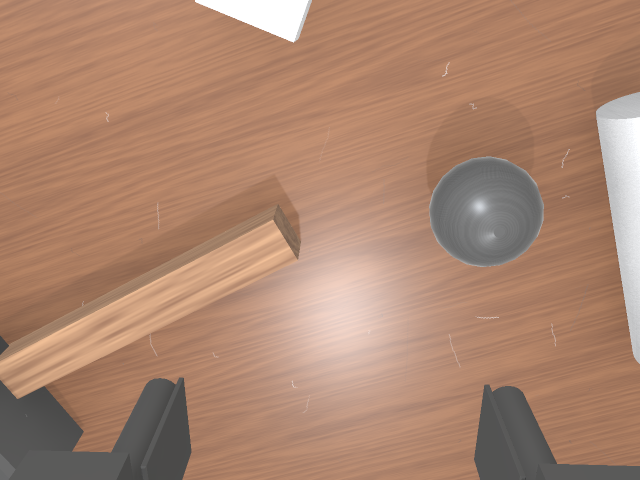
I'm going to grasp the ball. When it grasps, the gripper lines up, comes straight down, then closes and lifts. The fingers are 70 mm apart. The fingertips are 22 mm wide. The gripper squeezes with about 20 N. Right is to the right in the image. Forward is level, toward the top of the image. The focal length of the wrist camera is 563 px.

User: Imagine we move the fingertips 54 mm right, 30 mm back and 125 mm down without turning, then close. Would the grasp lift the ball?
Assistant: No.

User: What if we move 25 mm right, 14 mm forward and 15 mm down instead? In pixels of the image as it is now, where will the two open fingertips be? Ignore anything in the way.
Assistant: (293, 331) and (569, 337)

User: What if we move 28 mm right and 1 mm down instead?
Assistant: (302, 415) and (594, 422)

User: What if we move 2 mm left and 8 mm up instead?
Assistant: (171, 439) and (479, 447)

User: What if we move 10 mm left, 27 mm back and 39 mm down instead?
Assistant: (193, 402) and (410, 407)

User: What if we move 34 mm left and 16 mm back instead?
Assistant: (60, 464) and (334, 471)

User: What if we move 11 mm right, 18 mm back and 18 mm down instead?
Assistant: (247, 426) and (496, 432)

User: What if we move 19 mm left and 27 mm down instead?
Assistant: (144, 350) and (388, 355)
